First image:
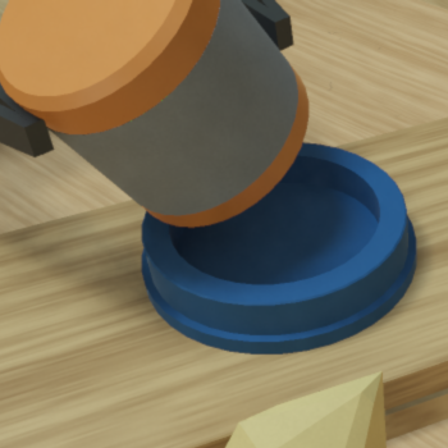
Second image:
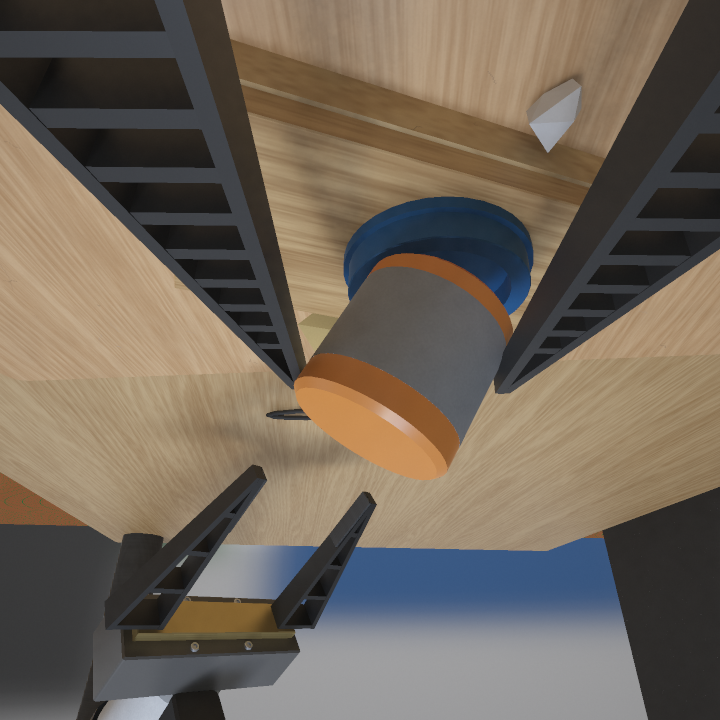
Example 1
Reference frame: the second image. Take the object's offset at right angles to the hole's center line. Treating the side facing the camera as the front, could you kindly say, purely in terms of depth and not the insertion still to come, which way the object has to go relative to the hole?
Toward the back
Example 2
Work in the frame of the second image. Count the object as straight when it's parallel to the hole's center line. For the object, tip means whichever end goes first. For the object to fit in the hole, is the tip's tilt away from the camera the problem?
Yes
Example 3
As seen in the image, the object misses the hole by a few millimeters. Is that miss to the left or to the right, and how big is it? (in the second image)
To the right, 0.8 mm
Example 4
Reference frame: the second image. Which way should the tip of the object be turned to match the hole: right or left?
Left
